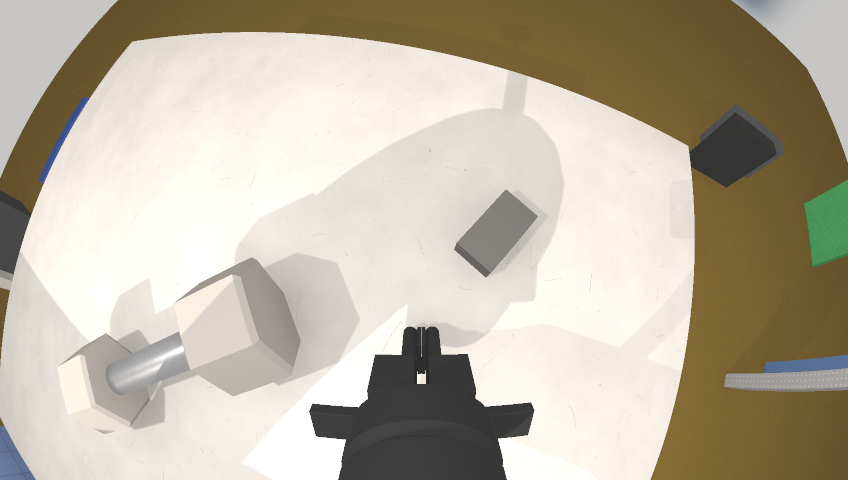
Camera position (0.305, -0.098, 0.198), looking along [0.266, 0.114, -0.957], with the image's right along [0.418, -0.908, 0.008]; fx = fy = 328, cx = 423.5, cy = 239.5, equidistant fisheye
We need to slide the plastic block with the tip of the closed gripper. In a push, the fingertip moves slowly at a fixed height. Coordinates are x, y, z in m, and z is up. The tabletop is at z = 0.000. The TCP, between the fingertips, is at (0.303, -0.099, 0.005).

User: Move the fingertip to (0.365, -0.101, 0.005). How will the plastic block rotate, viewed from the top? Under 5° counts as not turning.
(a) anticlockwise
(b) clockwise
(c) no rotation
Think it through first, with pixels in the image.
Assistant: The push goes from (421, 340) to (467, 247).
In the image, it goes mostly up.
The center of mass is at (496, 233).
The push's line passes left of the center of mass.
Pushing up, left of the center of mass, turns it clockwise.
Answer: b

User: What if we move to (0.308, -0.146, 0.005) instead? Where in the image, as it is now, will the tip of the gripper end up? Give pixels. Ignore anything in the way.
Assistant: (498, 364)
